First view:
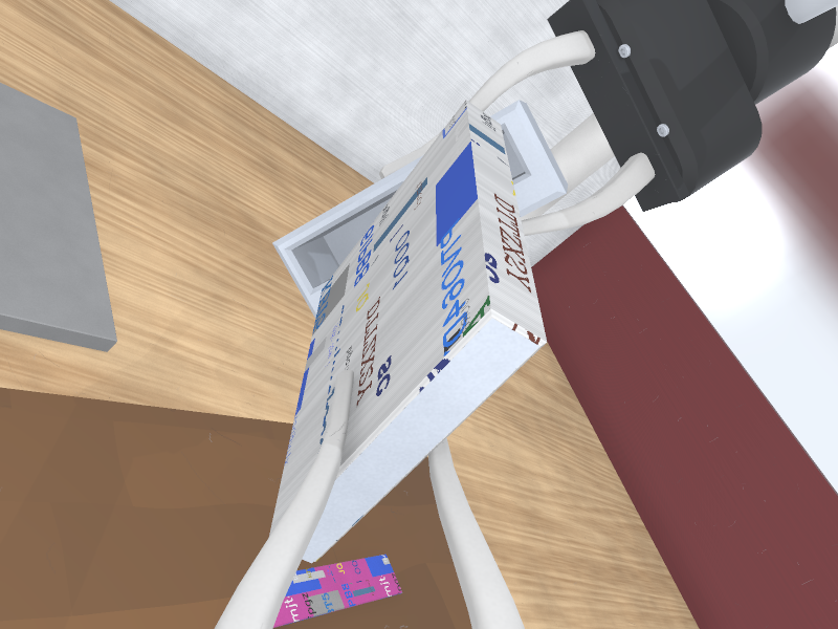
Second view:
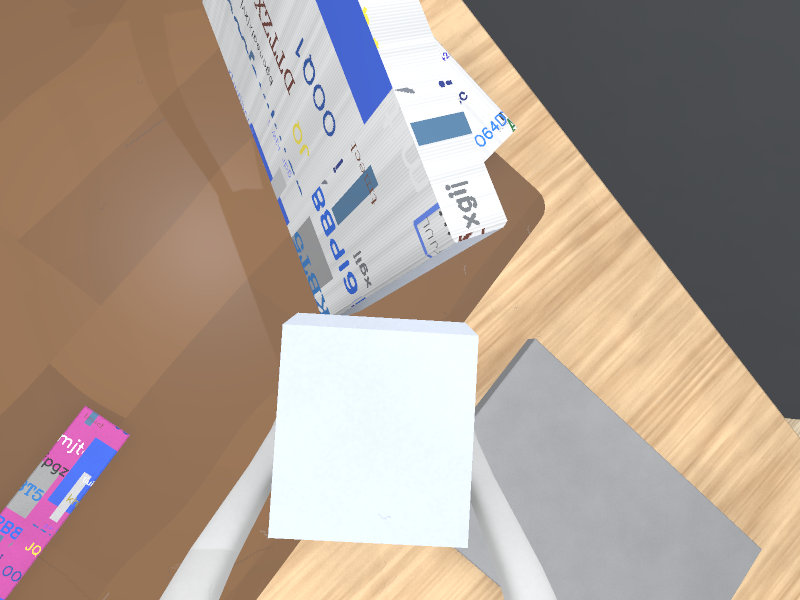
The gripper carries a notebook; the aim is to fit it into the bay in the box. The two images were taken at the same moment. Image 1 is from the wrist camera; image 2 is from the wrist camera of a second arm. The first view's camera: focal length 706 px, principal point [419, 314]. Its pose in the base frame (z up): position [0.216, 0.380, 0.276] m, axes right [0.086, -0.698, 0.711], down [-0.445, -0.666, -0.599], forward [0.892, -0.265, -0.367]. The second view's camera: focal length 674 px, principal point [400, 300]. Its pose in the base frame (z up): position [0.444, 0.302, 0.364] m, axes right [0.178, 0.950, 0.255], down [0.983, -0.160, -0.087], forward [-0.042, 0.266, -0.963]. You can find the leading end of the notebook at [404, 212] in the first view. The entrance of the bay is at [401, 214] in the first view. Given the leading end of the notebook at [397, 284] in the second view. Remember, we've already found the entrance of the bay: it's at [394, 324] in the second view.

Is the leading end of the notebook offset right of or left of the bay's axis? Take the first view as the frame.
right
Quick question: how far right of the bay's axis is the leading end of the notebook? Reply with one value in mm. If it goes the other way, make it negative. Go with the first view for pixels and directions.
3.2
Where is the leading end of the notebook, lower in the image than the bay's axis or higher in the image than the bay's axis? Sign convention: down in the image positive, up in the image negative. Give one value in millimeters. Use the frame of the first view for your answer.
-1.9
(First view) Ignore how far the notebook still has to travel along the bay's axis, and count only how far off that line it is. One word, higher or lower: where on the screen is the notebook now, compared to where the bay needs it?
higher
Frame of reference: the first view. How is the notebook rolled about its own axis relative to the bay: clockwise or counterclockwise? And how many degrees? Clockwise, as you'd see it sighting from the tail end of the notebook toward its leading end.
counterclockwise, 22.9 degrees
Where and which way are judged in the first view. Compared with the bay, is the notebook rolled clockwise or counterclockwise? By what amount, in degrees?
counterclockwise, 22.9 degrees
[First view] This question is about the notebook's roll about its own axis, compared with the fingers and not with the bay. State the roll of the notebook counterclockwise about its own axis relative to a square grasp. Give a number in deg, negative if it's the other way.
-31.0
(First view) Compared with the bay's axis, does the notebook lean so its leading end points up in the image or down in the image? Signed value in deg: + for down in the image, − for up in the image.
-21.7
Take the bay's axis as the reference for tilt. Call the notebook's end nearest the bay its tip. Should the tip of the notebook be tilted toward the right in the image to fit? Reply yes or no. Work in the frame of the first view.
yes
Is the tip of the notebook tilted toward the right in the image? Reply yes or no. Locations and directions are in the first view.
no
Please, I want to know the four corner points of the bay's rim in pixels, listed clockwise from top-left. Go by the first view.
[289, 251], [502, 129], [525, 173], [311, 289]
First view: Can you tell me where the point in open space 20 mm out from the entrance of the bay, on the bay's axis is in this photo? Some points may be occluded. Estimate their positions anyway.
[386, 221]
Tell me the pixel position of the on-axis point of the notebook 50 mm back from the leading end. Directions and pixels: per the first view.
[398, 302]
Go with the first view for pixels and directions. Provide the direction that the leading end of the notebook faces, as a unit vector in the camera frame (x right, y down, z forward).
[0.01, -0.60, 0.80]
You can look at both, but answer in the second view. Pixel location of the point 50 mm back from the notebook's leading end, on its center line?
[323, 94]
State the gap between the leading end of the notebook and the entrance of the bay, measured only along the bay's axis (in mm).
9.5 mm
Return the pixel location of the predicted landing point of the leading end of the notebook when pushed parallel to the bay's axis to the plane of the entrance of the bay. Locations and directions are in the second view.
[394, 324]
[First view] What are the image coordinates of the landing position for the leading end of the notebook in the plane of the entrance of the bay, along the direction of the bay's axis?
[410, 208]
